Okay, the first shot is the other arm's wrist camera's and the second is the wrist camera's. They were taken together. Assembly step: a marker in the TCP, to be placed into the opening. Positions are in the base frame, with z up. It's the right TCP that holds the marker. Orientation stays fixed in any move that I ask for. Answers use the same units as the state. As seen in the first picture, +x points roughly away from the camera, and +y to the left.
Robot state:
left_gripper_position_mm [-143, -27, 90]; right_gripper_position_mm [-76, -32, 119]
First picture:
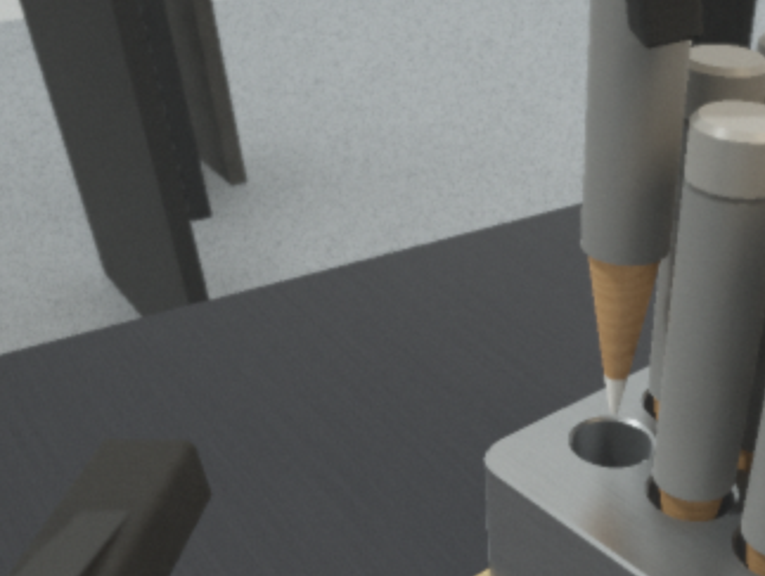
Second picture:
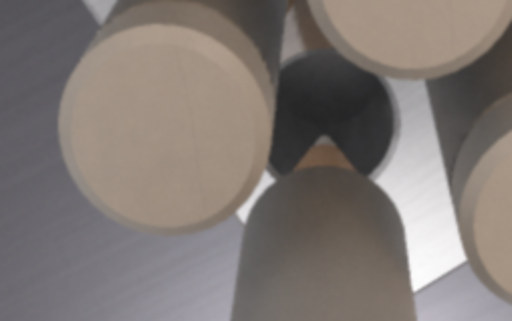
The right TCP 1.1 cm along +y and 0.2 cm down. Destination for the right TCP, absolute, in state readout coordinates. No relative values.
[-76, -21, 117]
